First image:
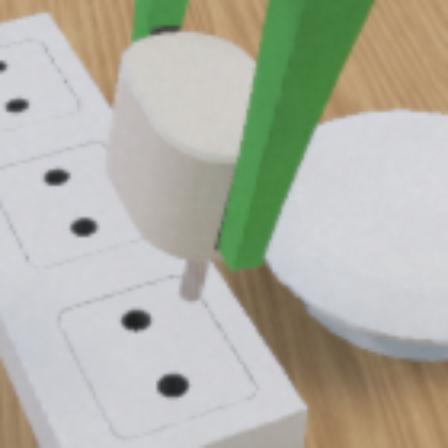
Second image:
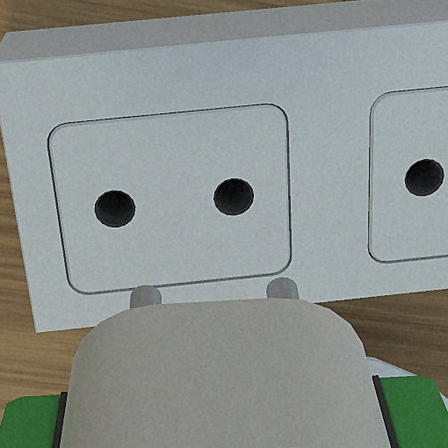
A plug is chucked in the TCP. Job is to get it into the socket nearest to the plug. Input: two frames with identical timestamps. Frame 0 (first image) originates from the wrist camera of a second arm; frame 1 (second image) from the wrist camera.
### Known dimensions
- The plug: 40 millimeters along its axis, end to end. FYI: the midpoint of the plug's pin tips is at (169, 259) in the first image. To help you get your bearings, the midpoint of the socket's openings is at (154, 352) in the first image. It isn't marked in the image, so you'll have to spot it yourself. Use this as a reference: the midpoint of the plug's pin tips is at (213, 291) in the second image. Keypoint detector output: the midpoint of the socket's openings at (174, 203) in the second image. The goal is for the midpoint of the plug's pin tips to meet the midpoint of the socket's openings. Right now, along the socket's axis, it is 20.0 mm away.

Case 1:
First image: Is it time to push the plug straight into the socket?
No. Tilt the plug's back end 10° left, pivoting on its tip. Shift the plug 4 mm left and 5 mm to the near side. Then guide it straight in.
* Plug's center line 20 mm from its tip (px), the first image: (188, 180)
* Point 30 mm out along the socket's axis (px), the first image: (149, 240)
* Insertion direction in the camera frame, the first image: [-0.01, 0.72, 0.70]
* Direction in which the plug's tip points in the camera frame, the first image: [-0.19, 0.70, 0.69]
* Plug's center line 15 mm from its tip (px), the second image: (217, 366)
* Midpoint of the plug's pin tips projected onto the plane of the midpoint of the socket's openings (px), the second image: (199, 231)
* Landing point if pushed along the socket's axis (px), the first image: (171, 331)
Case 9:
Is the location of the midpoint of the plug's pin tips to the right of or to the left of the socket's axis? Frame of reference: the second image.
Right
